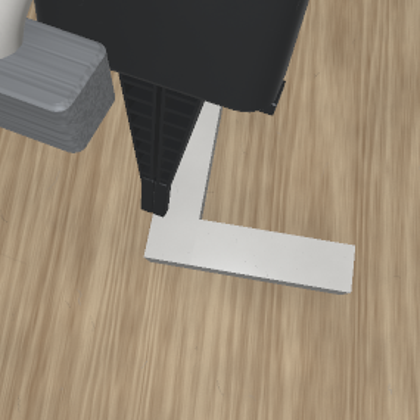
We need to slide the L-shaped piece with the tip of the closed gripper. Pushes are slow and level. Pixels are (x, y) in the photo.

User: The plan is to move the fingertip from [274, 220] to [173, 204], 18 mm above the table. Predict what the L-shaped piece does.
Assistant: It slides along with almost no turn.
